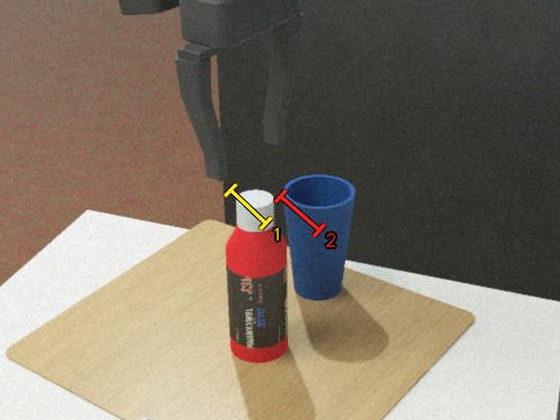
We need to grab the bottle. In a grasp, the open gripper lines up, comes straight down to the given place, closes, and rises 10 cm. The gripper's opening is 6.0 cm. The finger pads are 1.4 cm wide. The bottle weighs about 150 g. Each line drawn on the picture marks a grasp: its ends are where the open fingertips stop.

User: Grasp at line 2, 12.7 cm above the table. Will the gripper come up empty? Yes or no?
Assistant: Yes
